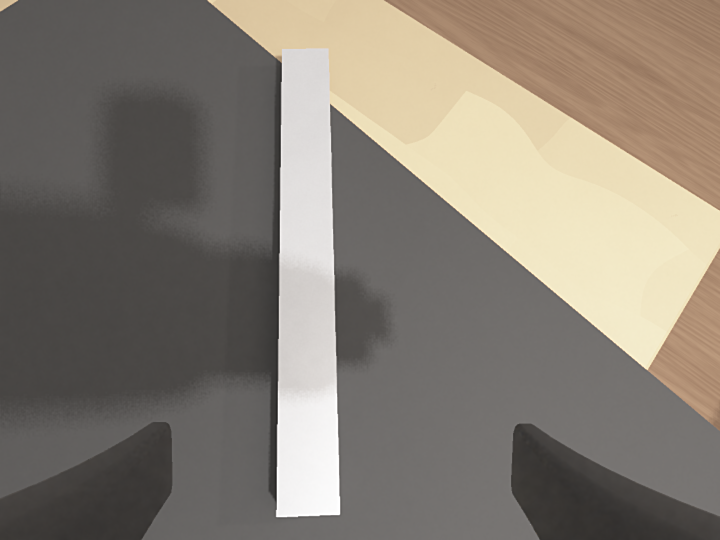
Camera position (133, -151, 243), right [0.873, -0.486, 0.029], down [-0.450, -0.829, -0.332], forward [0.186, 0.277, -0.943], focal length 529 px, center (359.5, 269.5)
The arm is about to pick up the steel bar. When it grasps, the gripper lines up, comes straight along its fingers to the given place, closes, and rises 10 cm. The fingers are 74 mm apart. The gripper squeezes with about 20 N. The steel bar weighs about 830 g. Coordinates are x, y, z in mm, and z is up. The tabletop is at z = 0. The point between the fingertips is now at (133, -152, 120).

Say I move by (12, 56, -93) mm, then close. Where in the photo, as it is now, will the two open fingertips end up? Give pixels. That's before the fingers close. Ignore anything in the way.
(214, 316) and (392, 317)

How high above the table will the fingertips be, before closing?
28 mm

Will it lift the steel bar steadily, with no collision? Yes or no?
No

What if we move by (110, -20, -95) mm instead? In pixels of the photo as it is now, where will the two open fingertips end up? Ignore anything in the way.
(512, 364) and (688, 366)

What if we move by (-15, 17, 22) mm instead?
(17, 415) and (427, 417)
